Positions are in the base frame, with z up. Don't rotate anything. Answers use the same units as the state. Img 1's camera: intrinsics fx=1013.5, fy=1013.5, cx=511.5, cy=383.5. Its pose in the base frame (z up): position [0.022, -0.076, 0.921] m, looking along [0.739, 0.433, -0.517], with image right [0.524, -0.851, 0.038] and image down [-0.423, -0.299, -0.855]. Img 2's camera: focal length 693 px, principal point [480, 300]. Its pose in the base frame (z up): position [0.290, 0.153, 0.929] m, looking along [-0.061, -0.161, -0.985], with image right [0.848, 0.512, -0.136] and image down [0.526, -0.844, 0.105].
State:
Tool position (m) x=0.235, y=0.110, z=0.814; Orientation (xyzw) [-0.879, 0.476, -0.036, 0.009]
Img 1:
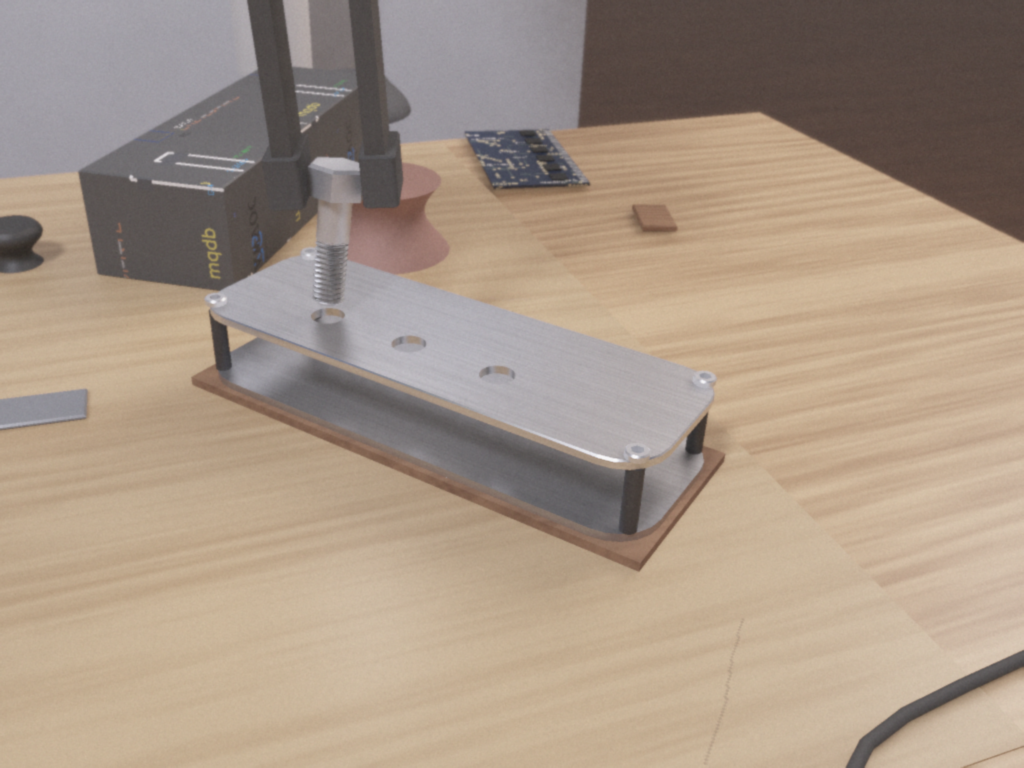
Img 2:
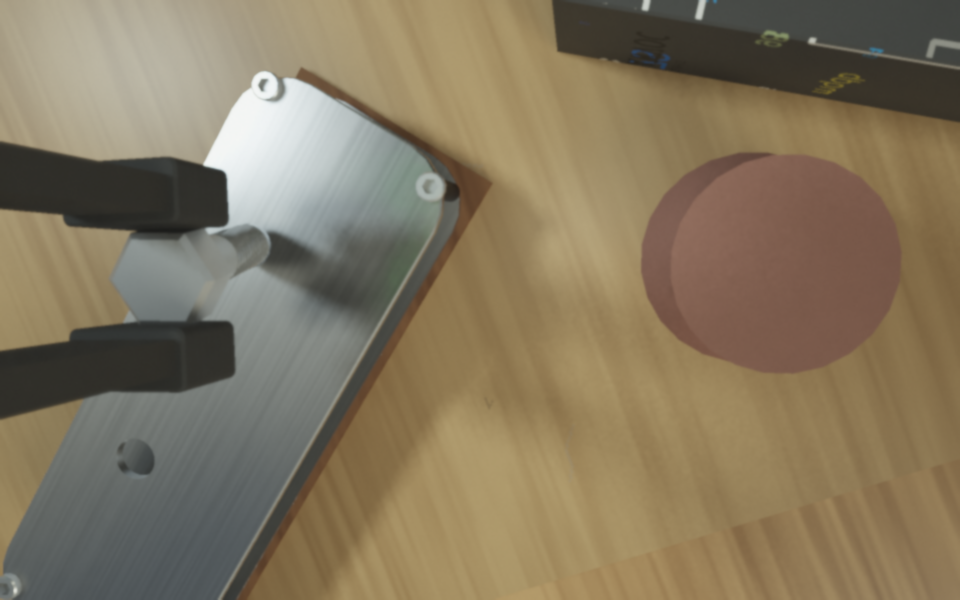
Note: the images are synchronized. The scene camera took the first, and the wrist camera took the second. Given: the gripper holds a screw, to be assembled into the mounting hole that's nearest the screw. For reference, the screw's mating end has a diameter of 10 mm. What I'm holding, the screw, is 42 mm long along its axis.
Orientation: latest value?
[-0.879, 0.476, -0.036, 0.009]

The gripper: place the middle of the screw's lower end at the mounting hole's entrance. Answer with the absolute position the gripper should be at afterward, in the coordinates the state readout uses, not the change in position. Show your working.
Now at x=0.235, y=0.110, z=0.814
Move by x=-0.001, y=-0.001, z=-0.004
x: 0.235 - 0.001 = 0.234
y: 0.110 - 0.001 = 0.109
z: 0.814 - 0.004 = 0.810
Final answer: x=0.234, y=0.109, z=0.810
